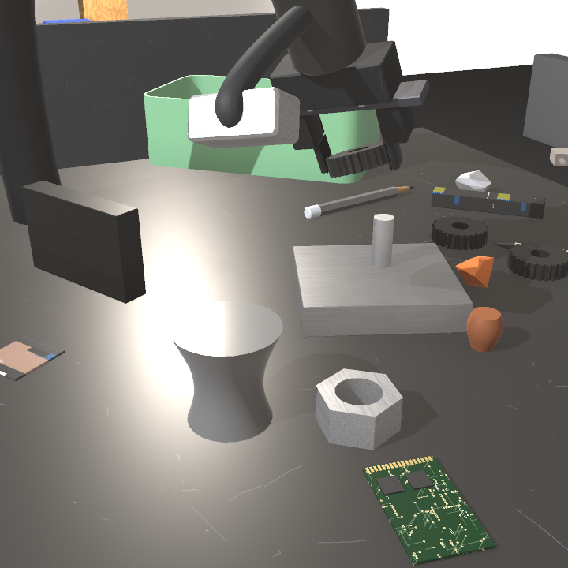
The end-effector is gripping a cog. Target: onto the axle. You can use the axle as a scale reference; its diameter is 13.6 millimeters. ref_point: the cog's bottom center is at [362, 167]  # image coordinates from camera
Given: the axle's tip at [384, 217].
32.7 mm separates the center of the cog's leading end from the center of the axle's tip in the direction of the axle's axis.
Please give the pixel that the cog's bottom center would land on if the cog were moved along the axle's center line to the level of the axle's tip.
[360, 214]
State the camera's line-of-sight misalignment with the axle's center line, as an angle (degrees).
69°
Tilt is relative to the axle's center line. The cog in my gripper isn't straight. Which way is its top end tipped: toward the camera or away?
Away from the camera.
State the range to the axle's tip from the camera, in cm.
50.0 cm
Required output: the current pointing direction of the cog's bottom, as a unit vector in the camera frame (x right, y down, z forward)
[0.28, 0.93, 0.23]
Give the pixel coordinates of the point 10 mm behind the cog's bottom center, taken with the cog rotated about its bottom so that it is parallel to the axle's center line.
[363, 152]
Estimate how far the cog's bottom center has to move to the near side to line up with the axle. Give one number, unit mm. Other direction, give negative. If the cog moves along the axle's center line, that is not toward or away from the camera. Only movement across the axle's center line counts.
3.6
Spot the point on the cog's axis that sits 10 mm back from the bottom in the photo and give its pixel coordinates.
[359, 152]
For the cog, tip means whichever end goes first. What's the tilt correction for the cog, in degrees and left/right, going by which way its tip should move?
17° left
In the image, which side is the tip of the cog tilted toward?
Right
